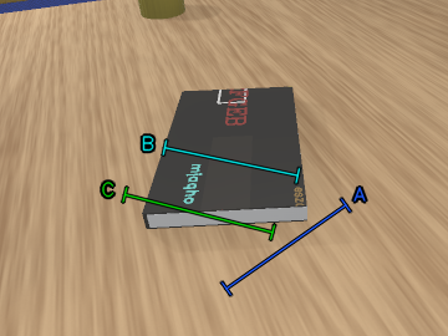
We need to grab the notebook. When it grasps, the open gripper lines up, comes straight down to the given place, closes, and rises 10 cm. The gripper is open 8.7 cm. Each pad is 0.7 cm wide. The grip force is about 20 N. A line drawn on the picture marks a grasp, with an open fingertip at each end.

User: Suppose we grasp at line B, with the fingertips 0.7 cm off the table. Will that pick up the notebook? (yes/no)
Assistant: no
